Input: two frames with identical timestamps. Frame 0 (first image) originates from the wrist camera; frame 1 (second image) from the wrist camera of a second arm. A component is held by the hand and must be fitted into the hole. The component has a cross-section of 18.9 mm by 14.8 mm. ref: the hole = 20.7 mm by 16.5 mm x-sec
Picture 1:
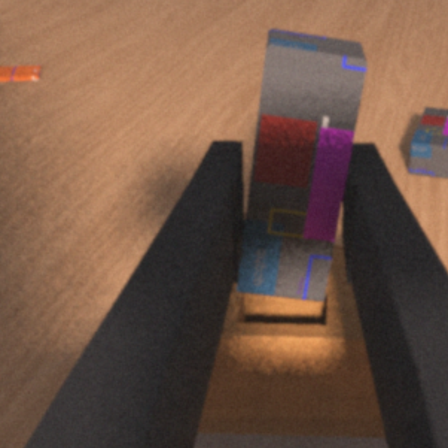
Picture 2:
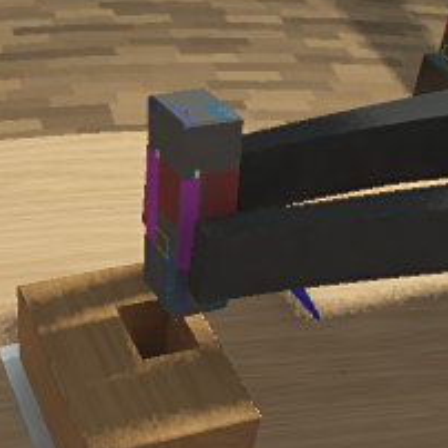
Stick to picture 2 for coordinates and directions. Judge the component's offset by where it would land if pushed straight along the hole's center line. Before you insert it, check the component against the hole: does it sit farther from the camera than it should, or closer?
Farther
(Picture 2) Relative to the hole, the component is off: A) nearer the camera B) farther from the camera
B
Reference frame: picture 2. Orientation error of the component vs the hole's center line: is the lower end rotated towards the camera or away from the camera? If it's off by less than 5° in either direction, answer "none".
Towards
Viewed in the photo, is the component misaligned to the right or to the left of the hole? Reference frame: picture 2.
Right
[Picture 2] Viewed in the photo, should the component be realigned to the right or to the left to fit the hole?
Left
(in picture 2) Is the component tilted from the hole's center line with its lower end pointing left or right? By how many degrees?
Right, 4°
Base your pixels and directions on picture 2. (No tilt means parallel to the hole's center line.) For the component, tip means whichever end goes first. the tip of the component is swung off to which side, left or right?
right
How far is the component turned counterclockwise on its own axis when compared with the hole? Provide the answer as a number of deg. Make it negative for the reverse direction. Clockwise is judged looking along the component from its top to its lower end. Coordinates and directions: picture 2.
2
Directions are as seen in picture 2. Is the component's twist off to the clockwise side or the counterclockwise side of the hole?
counterclockwise
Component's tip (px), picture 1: (280, 281)
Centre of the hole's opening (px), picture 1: (283, 304)
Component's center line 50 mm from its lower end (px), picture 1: (314, 60)
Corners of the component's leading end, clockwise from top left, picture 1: (243, 262), (318, 271), (320, 302), (239, 292)
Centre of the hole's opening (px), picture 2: (157, 326)
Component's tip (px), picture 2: (184, 295)
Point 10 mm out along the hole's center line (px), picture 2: (161, 299)
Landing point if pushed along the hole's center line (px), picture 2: (179, 323)
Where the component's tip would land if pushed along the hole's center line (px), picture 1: (280, 319)
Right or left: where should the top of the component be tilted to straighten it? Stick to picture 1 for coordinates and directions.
left
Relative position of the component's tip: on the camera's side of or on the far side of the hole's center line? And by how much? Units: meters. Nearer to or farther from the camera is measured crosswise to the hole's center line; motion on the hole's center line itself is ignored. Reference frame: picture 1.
Camera's side, 0.0063 m
